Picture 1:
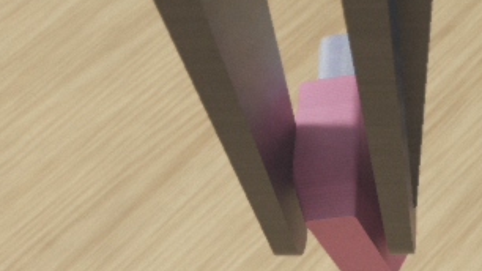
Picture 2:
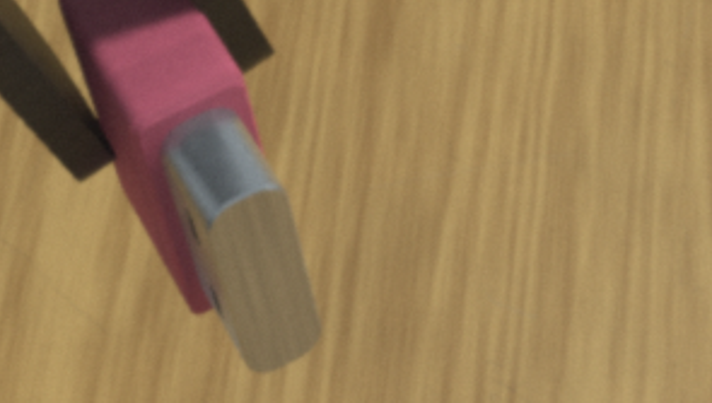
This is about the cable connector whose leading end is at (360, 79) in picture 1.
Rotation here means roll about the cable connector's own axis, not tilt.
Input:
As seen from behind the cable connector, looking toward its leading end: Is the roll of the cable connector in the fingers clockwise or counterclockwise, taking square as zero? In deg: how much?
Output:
counterclockwise, 12 deg
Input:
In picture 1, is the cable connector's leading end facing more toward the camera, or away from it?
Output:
away
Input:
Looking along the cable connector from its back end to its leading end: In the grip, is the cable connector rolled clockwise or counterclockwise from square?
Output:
counterclockwise
